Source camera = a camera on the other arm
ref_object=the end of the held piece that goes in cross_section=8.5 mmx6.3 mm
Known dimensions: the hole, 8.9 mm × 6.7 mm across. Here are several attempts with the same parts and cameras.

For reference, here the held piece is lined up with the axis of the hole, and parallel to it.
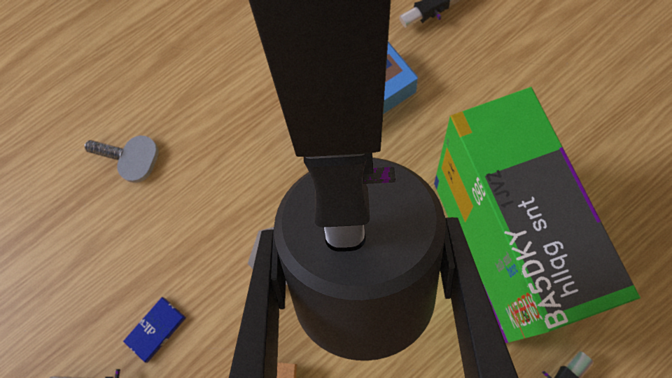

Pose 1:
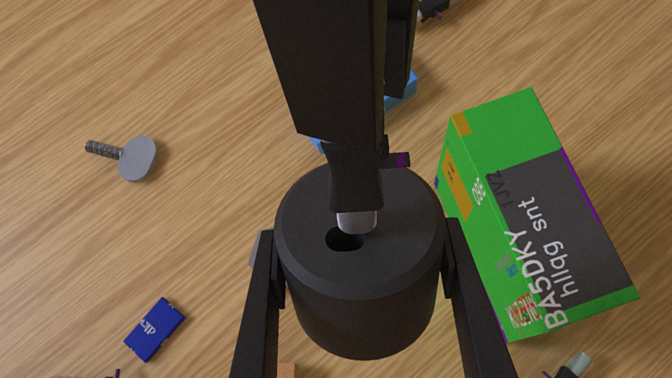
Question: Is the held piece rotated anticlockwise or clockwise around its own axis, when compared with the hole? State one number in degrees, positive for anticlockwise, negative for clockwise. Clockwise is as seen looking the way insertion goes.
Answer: 0.9
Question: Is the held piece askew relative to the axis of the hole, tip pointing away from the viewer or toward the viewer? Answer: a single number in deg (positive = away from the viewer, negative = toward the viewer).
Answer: 0.4
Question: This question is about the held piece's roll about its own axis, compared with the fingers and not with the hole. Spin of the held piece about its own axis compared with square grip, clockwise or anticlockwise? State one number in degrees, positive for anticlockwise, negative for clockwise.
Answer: 23.4
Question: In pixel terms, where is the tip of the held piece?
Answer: [357, 222]
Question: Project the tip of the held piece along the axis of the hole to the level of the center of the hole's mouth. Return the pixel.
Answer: [357, 228]
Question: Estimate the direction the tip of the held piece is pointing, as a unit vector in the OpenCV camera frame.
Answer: [0.06, 0.60, 0.80]

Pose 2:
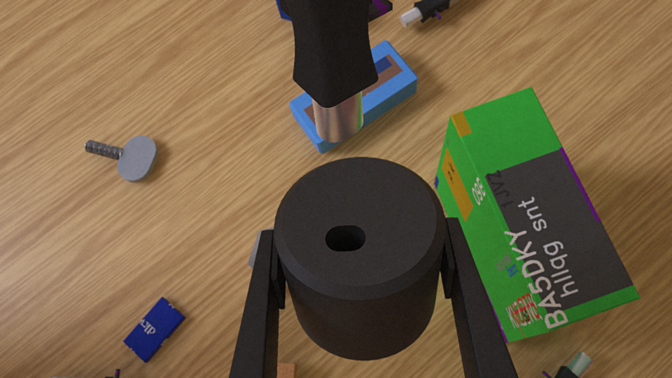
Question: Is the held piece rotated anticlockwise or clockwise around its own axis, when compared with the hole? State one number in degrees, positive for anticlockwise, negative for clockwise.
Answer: 35.2
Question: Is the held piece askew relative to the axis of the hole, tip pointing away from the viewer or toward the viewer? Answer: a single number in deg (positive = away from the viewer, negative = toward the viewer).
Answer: 0.0
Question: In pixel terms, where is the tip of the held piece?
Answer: [340, 126]
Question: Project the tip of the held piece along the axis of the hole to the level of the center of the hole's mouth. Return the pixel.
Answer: [350, 232]
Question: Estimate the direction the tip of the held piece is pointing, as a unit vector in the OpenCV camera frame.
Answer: [0.07, 0.60, 0.79]

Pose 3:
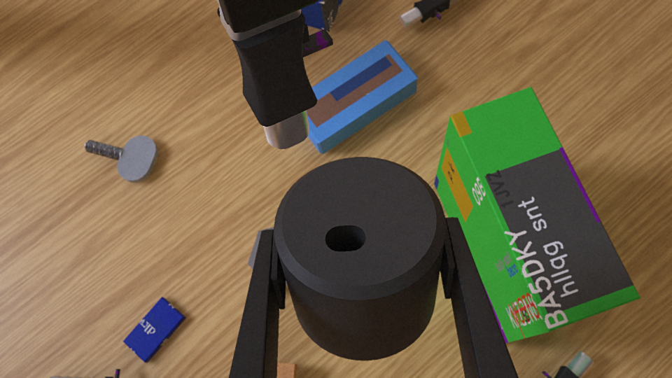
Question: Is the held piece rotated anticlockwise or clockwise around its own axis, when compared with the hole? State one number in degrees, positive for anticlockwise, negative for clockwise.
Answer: 25.9
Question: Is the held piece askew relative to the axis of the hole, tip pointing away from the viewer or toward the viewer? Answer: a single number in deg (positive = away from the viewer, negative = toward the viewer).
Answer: 6.9
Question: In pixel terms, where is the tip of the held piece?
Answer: [288, 134]
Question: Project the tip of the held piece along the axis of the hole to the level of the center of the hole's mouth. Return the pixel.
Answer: [303, 210]
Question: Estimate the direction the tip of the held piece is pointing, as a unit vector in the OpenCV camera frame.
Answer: [0.07, 0.50, 0.86]
